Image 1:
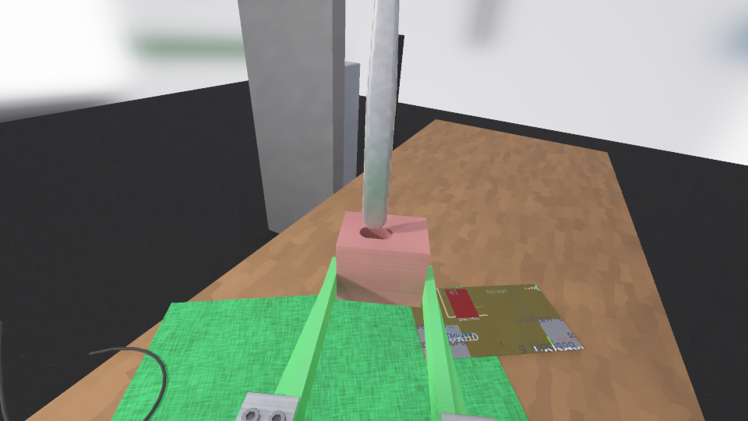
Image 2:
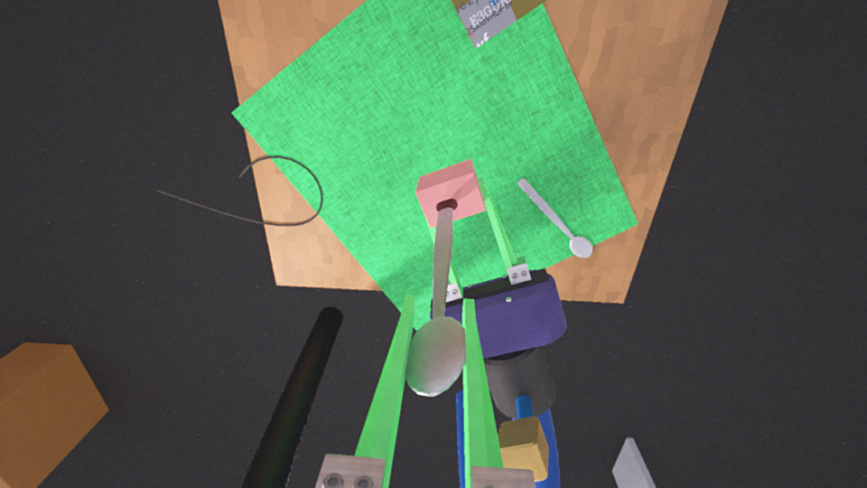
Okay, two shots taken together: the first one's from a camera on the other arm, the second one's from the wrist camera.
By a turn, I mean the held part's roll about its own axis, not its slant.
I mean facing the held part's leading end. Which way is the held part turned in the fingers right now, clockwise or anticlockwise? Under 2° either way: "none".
clockwise
